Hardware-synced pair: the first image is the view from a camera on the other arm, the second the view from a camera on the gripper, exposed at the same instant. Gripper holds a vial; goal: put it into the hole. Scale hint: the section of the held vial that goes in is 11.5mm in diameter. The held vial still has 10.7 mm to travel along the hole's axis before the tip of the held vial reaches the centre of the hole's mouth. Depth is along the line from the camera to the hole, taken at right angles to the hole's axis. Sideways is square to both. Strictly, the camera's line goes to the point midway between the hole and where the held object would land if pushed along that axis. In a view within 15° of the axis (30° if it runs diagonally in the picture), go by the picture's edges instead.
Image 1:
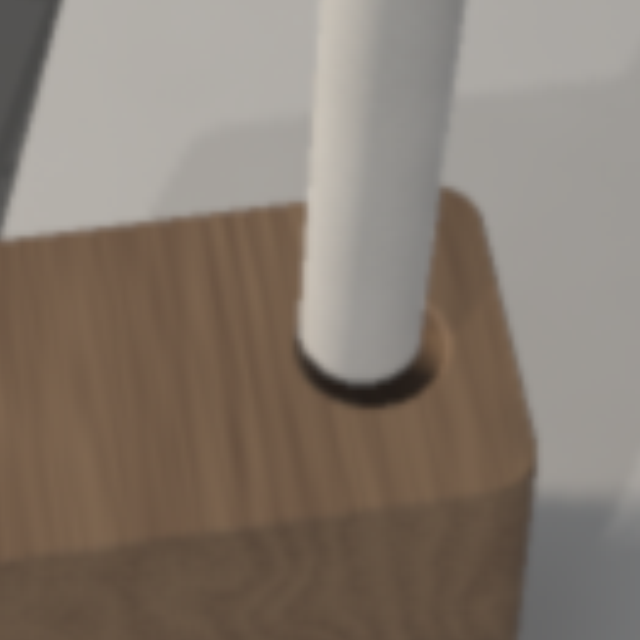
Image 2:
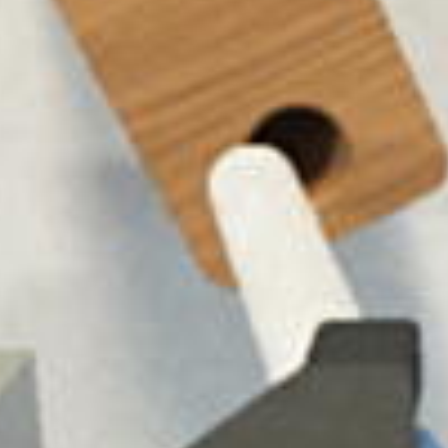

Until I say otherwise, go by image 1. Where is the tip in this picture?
[359, 337]

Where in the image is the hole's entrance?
[372, 344]

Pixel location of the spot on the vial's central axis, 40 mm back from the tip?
[392, 10]

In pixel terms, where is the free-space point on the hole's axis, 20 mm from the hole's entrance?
[373, 203]

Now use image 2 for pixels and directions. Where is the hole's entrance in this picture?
[298, 157]

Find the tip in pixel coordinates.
[251, 184]

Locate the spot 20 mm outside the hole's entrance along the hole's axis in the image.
[321, 193]

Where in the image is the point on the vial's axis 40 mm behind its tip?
[296, 297]

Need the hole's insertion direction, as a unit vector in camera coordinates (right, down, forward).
[-0.28, -0.30, 0.91]

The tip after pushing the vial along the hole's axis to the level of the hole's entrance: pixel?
[242, 165]

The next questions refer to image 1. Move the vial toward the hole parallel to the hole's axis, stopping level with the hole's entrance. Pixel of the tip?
[359, 408]

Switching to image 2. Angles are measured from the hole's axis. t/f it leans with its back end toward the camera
false

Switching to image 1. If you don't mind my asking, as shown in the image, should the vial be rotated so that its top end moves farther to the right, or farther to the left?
Its top end should move 4° farther to the left.

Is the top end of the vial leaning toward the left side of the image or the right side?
Right side
